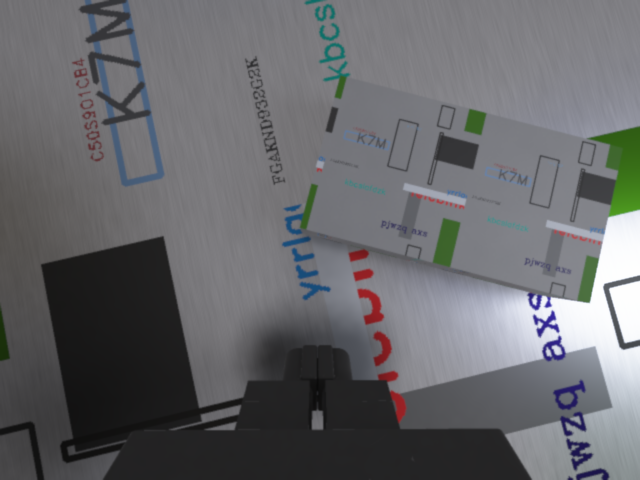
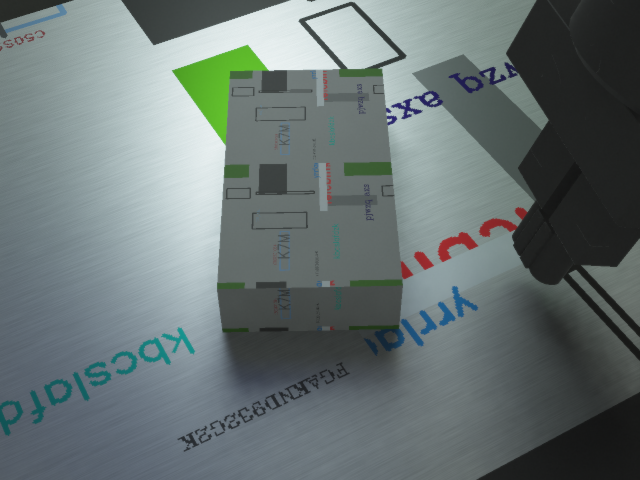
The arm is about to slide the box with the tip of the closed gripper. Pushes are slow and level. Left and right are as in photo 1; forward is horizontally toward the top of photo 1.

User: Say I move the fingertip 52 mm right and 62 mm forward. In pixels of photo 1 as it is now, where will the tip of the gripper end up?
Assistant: (433, 219)

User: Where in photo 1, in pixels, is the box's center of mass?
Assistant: (450, 193)

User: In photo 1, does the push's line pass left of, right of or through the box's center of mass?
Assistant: Through it

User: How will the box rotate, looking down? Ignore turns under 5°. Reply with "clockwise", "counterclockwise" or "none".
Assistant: none
